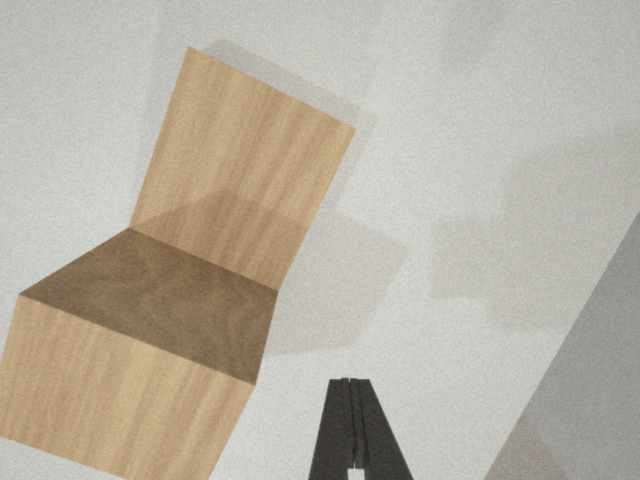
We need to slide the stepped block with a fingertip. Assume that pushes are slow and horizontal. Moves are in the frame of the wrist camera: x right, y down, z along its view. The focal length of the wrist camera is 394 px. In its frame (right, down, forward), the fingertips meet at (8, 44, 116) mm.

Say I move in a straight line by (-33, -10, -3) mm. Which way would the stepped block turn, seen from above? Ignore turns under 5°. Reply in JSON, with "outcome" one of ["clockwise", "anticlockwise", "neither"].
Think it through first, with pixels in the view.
The push goes from (348, 390) to (234, 359).
In the view, it goes mostly left.
The center of mass is at (182, 300). Projected to the push's height, it's at (153, 341).
The push's line passes through the center of mass.
Pushing left, through the center of mass, slides it with almost no turn.
Answer: {"outcome": "neither"}
